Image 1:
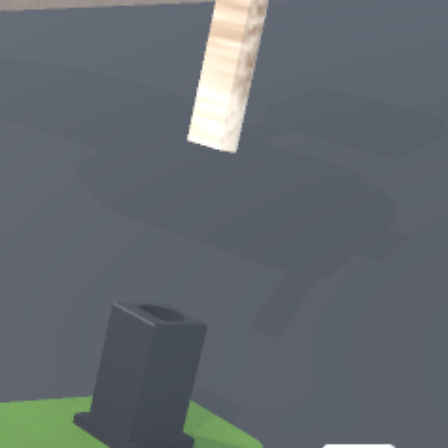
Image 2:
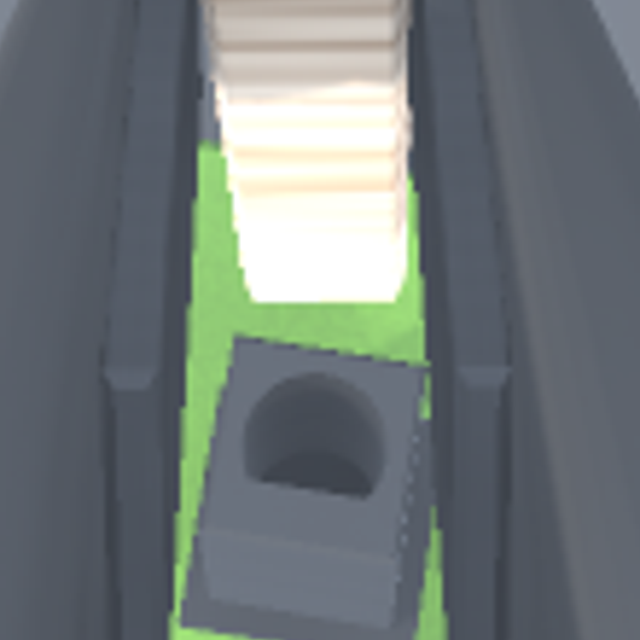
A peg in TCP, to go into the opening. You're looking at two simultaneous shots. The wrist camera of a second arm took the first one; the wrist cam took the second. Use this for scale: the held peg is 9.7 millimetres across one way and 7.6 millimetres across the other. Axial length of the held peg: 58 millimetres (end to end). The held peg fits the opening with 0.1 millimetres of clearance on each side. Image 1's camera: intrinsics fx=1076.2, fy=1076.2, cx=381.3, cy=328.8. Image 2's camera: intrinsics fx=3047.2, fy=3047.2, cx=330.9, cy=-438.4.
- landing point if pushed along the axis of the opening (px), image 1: (173, 313)
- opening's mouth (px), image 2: (314, 446)
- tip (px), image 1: (211, 146)
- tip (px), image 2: (324, 254)
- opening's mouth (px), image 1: (160, 313)
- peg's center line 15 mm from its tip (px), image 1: (227, 69)
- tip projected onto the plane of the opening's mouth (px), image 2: (322, 397)
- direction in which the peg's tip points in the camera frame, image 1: [-0.24, 0.95, 0.21]
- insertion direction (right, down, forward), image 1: [-0.26, 0.94, 0.22]
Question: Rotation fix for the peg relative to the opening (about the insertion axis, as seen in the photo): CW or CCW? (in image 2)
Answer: CW
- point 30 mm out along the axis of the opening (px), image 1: (193, 167)
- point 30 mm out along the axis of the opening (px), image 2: (315, 331)
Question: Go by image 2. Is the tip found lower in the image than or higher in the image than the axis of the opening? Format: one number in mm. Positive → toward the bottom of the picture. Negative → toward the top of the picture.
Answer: -3.3
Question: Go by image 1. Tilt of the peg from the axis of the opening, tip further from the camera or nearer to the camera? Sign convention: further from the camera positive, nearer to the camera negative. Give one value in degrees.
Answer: -1
